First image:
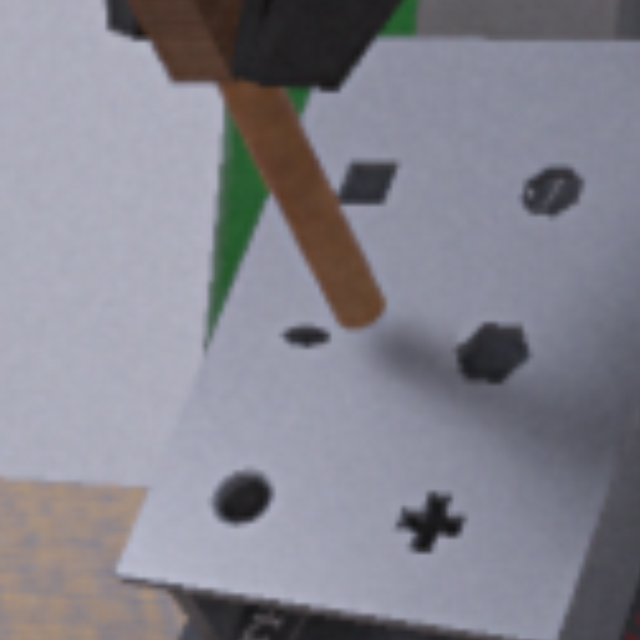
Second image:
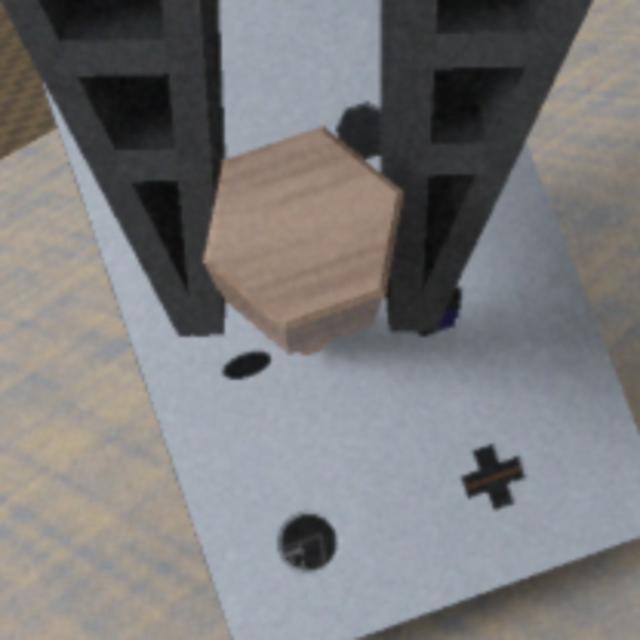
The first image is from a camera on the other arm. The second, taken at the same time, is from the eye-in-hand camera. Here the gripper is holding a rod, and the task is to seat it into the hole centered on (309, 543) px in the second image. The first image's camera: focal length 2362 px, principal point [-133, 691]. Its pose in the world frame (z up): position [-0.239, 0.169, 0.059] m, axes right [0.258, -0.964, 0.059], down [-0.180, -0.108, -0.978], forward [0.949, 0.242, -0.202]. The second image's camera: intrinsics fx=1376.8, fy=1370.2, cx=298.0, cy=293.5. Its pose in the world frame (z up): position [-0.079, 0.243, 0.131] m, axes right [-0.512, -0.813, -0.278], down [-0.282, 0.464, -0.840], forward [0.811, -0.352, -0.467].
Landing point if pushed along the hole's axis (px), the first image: [372, 332]
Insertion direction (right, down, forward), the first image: [0.45, 0.45, 0.77]
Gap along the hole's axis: 5 mm
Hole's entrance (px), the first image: [242, 497]
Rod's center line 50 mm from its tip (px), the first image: [221, 27]
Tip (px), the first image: [359, 308]

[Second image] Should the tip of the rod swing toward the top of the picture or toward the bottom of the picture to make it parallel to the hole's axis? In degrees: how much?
0°

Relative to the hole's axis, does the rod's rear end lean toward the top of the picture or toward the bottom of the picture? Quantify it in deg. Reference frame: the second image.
0°
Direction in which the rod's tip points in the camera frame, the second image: [0.01, 0.13, 0.99]
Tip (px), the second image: [306, 328]
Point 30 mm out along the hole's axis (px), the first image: [154, 356]

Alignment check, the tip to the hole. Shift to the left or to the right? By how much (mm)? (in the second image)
0 mm
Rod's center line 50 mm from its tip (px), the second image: [304, 268]
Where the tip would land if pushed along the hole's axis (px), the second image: [306, 332]
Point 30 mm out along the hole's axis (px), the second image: [309, 558]

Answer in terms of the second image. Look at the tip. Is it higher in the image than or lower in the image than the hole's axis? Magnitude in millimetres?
Higher, 26 mm

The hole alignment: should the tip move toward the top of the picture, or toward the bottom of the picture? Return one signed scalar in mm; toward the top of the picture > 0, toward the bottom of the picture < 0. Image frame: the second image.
-26

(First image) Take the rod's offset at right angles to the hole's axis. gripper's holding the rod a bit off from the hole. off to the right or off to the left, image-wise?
to the right
